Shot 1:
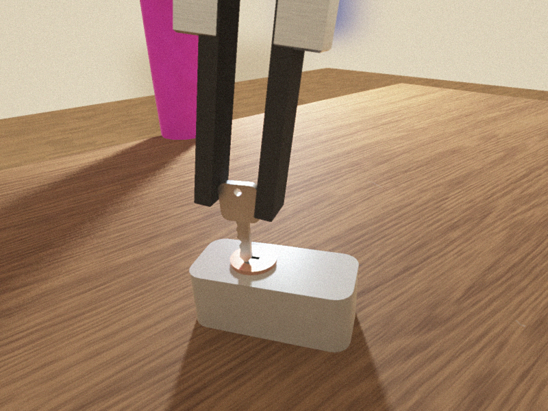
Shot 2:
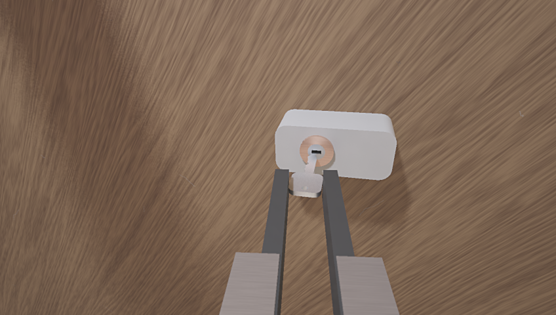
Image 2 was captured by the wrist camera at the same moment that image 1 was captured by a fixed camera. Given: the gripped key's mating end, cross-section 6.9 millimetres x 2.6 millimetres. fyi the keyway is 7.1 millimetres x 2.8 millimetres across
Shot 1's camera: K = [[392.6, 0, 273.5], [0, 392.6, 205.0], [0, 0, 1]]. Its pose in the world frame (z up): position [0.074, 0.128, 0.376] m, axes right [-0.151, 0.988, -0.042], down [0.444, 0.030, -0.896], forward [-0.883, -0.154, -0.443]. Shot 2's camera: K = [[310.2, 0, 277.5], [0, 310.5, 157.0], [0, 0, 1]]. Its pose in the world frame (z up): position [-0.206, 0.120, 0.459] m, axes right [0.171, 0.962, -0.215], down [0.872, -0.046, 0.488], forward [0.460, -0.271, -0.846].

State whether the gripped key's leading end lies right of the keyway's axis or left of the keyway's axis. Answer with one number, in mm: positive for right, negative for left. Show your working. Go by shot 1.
Leading end at [246, 260], keyway at [253, 257]
Gap along the axis ≈ 0.2 mm
Pushed straight in, it lands at [246, 260]
Its miss has a component of 7.3 px left
Scale that way ≈ 1.86 px/mm
Offset = 7.3 / 1.86 = 3.9 mm
=> -3.9
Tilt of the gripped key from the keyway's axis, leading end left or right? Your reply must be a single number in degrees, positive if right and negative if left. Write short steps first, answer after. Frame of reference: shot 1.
Leading end at [246, 260]
30 mm back along its center line: [241, 211]
If it were straight, that would be at [242, 210]
The difference has a component of 0.8 px left
At about 2.0 px/mm, that's 0.8 / 2.0 = 0.4 mm
Its rear end leans asin(0.4 / 30) = 1° that way, so its leading end points right
=> +1
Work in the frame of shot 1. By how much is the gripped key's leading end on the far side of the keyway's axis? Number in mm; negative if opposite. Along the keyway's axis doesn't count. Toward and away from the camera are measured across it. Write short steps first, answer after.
Shot 1: leading end at [246, 260], keyway at [253, 257]
Shot 2: leading end at [312, 156], keyway at [316, 152]
Let g be the gap along the axis, d the offset away from shot 1's camera, and s the offset to the right in shot 1
s ≈ -3.9 mm
In shot 1 it looks -1.2 mm out along the axis: 0.83 g + 0.55 d + 0.01 s = -1.2
In shot 2 it looks 3.7 mm out along the axis: 0.49 g - 0.74 d - 0.47 s = 3.7
Solving: g = 0.2 mm, d = -2.4 mm
=> -2.4
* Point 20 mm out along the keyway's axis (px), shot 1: [250, 225]
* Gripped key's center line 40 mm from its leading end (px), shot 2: [305, 188]
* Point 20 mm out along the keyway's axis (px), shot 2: [313, 165]
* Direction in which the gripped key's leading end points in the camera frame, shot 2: [0.21, -0.52, 0.83]
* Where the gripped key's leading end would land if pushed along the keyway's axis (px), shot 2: [312, 156]
